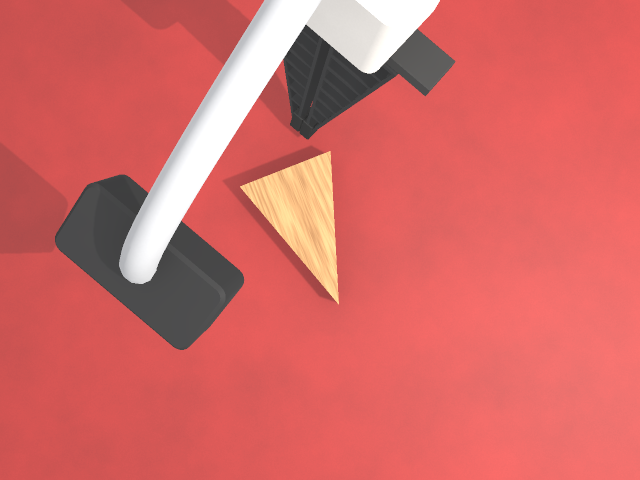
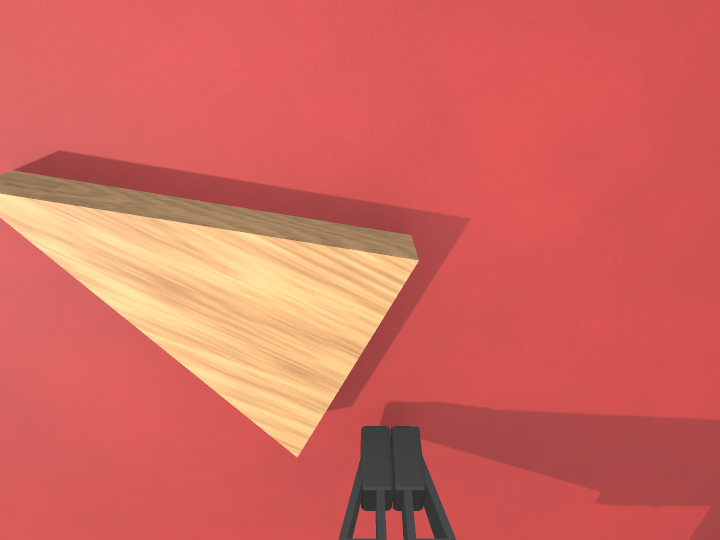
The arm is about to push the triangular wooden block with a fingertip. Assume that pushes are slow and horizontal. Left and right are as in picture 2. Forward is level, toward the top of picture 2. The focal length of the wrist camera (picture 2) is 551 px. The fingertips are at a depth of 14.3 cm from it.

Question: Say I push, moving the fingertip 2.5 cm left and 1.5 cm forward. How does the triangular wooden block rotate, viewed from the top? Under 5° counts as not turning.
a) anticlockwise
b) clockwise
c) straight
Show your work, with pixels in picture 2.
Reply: The push goes from (389, 437) to (290, 387).
In picture 2, it goes mostly left.
The center of mass is at (242, 296).
The push's line passes below the center of mass.
Pushing left, below the center of mass, turns it clockwise.
Answer: b
